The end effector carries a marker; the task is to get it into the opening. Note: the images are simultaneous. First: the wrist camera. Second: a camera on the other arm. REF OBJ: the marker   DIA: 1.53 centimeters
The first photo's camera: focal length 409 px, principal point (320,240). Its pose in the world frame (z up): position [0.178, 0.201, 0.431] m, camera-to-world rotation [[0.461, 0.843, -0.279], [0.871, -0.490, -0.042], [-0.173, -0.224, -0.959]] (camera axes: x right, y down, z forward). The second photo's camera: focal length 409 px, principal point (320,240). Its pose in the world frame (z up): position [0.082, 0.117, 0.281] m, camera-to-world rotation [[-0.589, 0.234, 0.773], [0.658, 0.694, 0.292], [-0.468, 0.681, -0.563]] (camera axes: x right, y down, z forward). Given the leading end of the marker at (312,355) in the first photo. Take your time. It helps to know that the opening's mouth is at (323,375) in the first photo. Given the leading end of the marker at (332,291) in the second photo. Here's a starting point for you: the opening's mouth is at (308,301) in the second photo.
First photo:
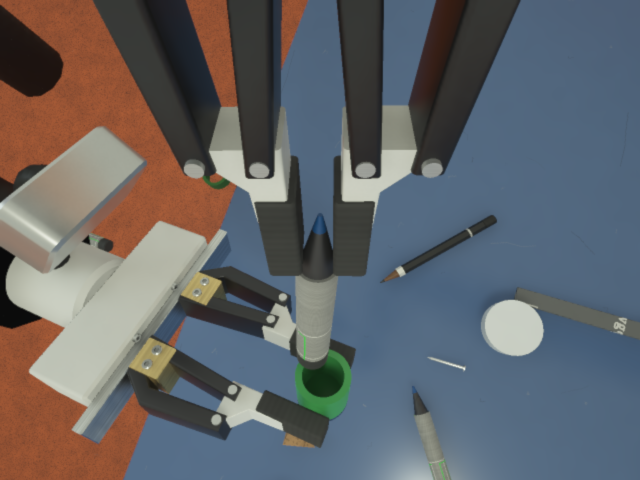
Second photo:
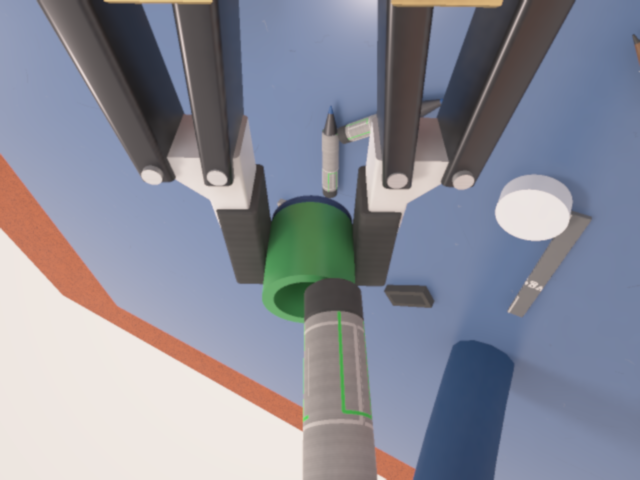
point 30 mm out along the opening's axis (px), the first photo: (323,350)
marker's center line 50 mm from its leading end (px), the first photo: (315,302)
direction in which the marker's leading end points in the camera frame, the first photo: [-0.04, 0.63, 0.77]
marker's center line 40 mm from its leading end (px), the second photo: (338,456)
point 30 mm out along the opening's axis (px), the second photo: (304,408)
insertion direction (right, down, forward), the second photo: [0.02, -0.77, 0.63]
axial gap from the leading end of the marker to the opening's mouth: 2 mm
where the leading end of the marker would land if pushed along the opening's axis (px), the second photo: (332,285)
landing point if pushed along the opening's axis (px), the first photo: (312,356)

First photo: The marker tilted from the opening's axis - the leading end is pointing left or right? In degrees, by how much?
left, 2 degrees

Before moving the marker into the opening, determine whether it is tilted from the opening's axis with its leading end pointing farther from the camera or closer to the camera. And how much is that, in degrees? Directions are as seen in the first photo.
closer, 1 degree

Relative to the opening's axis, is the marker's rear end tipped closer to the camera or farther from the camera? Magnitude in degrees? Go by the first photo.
farther, 1 degree

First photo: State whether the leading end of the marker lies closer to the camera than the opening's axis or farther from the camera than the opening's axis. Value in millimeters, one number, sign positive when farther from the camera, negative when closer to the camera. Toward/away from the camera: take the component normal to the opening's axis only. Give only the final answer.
10

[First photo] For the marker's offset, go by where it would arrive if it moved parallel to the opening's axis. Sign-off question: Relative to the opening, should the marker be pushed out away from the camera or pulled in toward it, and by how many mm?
In toward the camera, 10 mm
